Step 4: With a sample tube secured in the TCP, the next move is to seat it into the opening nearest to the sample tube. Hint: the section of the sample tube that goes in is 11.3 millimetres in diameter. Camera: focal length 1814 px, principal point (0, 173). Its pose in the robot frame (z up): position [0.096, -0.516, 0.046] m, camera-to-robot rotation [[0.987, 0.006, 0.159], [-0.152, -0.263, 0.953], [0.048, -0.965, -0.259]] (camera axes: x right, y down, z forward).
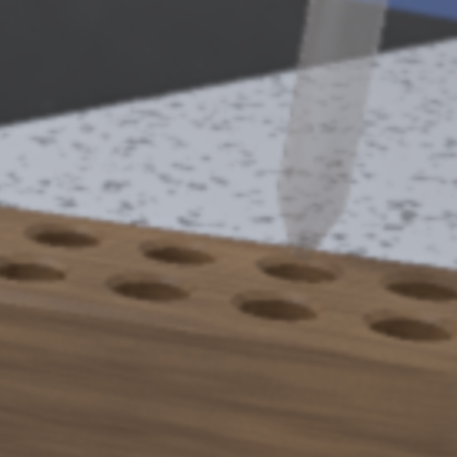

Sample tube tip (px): (300, 256)
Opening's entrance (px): (300, 268)
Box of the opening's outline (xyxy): [262, 257, 337, 280]
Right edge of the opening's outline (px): (337, 272)
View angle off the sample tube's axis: 70°
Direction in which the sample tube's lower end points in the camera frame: [-0.12, 0.94, 0.32]
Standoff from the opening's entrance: 3 mm
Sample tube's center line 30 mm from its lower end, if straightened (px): (318, 74)
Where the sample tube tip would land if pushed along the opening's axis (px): (299, 272)
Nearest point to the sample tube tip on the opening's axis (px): (301, 253)
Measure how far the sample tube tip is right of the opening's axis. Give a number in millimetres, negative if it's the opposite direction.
0
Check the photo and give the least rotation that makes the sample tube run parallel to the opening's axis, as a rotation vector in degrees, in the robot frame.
[-4, -3, 0]
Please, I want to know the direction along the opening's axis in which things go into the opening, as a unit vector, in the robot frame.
[0.00, 0.00, -1.00]
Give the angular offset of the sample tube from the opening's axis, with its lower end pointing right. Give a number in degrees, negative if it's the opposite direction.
-5
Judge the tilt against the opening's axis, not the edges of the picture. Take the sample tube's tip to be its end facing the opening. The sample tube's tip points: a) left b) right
a
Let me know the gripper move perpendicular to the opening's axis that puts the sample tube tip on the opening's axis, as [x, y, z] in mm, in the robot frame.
[0.8, 1.9, 0.0]
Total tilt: 6°
